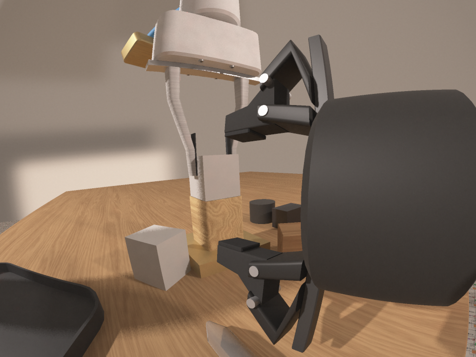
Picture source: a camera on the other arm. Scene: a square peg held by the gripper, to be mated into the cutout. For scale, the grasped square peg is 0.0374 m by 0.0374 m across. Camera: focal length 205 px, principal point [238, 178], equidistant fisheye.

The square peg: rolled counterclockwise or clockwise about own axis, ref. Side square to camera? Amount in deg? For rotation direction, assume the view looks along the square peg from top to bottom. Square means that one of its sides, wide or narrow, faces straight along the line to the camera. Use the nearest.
27° counterclockwise

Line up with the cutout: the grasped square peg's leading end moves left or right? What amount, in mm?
0.0 mm

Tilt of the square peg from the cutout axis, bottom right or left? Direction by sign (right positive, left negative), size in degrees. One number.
0
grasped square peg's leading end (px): [214, 195]
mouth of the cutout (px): [214, 196]
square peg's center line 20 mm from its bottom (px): [213, 176]
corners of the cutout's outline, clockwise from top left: [190, 196], [221, 191], [240, 195], [205, 201]
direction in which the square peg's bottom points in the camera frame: [0.05, 0.99, 0.10]
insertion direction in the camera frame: [0.05, 0.99, 0.10]
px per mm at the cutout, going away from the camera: 0.2
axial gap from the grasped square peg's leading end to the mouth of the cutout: 0.2 mm
